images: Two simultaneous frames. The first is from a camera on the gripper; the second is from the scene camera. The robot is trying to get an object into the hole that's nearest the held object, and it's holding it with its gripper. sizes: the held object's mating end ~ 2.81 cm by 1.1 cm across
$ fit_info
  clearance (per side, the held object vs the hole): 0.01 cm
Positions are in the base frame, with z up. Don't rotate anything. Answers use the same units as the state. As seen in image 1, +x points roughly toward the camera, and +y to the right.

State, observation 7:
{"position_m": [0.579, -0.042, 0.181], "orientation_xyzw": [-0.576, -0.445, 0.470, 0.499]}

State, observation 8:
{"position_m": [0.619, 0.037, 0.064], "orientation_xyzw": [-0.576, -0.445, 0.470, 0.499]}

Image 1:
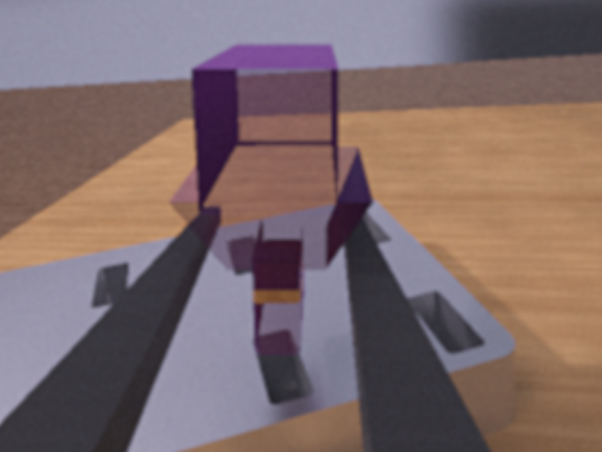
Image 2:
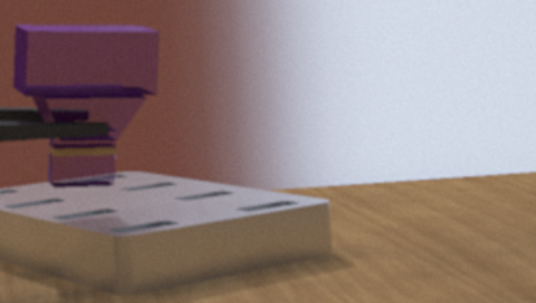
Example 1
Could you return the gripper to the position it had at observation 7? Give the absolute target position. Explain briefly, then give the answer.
Now at [0.619, 0.037, 0.064]
Move by [-0.040, -0.079, 0.117]
x: 0.619 - 0.040 = 0.579
y: 0.037 - 0.079 = -0.042
z: 0.064 + 0.117 = 0.181
Final answer: [0.579, -0.042, 0.181]
